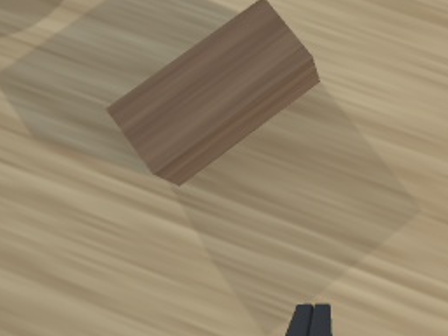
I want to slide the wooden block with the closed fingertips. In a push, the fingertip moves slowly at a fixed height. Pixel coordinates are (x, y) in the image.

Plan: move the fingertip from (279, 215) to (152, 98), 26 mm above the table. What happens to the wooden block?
It slides, and turns clockwise by about 40° (seen from above).
